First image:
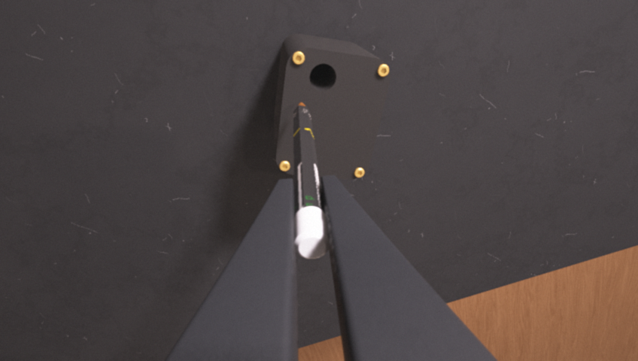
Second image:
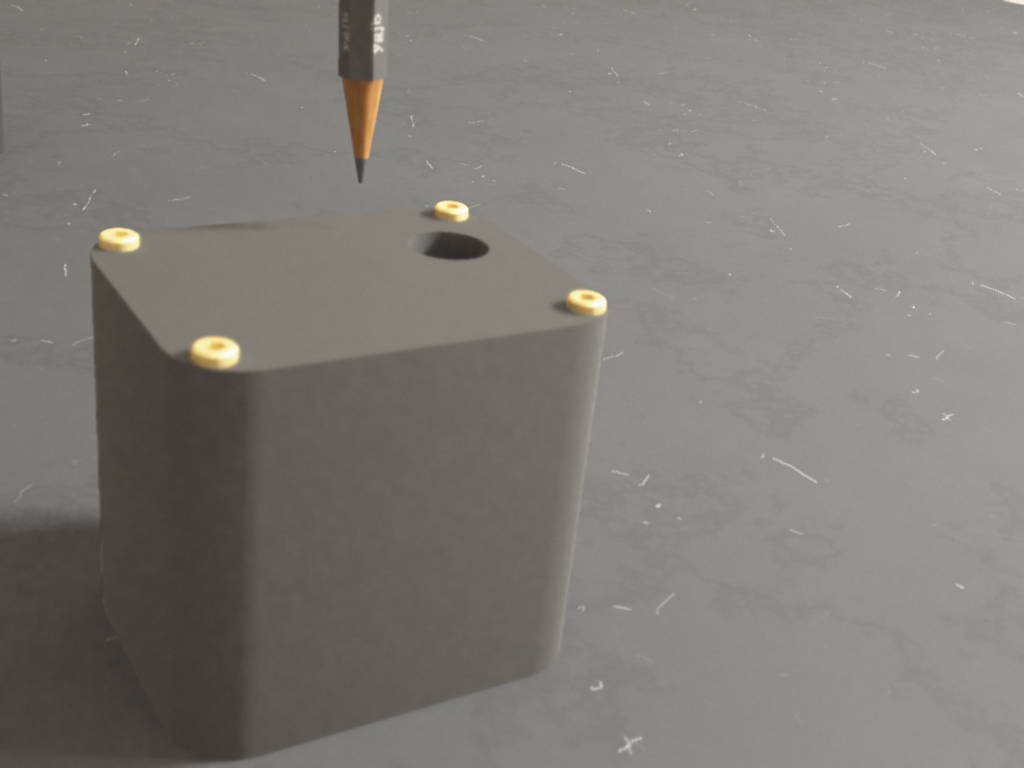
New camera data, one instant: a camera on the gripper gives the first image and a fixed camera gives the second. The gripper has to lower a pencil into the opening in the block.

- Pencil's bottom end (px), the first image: (301,102)
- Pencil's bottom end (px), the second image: (360,182)
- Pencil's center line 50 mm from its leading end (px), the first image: (303,138)
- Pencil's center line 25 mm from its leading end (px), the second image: (363,31)
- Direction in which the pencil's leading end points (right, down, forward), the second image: [-0.06, 0.92, 0.38]
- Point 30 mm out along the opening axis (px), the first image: (332,92)

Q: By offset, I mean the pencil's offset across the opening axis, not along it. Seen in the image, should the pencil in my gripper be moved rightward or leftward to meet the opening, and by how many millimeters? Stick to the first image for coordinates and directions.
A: Rightward, 12 mm

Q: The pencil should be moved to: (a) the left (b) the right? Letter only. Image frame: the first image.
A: b
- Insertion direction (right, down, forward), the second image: [-0.10, 0.90, 0.43]

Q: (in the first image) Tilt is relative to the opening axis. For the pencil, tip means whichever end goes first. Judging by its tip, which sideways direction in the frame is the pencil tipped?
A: Right
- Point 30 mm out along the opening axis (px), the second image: (463,69)
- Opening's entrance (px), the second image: (448,245)
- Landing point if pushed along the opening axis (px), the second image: (358,230)

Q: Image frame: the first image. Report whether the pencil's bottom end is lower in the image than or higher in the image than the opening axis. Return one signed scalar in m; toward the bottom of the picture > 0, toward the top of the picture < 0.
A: 0.010

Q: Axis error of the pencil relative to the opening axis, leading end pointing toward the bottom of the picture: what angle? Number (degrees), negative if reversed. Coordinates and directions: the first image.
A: 0
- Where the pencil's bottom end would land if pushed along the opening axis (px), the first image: (299,97)
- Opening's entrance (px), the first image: (323,77)

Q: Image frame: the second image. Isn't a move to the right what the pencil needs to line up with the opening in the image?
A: Yes

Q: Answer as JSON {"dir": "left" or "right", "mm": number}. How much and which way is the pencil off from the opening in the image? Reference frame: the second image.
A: {"dir": "left", "mm": 16}
